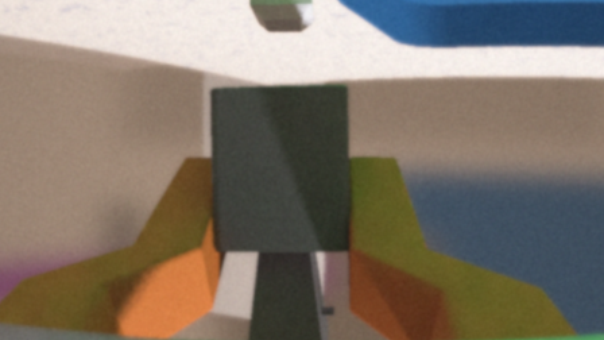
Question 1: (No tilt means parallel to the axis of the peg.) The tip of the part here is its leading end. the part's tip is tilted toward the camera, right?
yes
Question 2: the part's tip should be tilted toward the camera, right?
no
